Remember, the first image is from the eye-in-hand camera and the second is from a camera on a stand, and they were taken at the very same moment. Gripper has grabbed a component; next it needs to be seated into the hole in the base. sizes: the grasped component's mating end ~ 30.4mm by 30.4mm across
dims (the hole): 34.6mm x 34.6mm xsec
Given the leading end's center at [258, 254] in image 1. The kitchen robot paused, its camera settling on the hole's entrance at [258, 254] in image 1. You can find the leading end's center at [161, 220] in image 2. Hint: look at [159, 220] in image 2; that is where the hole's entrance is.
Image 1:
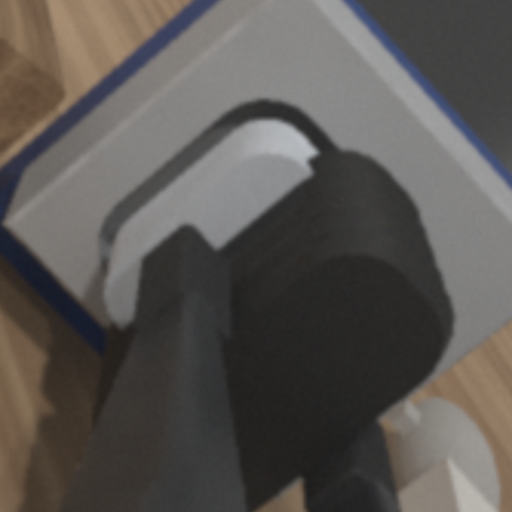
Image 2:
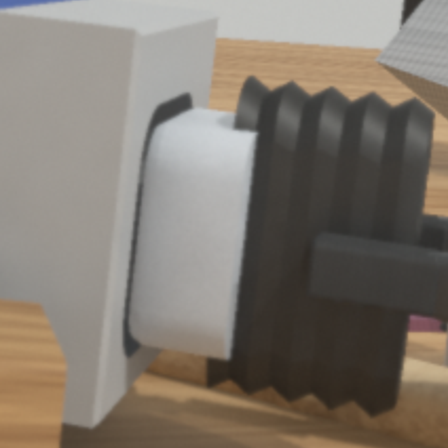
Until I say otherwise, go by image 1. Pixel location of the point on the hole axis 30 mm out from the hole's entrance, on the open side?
[266, 378]
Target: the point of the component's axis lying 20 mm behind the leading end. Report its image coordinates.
[263, 332]
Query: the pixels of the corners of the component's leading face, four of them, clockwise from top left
[102, 244], [269, 104], [416, 264], [249, 396]
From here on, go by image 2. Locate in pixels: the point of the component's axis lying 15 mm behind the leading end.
[267, 236]
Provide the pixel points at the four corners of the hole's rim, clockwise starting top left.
[145, 110], [197, 87], [171, 313], [116, 371]
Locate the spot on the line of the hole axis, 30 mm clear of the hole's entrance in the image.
[376, 253]
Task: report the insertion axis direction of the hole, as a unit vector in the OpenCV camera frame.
[-0.96, -0.13, 0.25]
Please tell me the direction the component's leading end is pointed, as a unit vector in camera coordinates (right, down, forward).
[-0.96, -0.13, 0.25]
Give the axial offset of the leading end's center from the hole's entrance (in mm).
0.2 mm
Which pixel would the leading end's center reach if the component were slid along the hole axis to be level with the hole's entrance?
[159, 220]
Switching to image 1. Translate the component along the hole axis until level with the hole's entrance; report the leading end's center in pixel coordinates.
[258, 254]
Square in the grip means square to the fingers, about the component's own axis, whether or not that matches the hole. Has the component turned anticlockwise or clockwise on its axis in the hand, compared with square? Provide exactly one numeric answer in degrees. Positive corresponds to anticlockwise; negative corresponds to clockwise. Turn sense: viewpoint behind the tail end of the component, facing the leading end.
0
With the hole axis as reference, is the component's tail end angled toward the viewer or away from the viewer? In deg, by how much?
0°
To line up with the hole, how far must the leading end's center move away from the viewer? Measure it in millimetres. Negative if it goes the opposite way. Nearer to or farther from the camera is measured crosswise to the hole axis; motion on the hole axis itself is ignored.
0.0
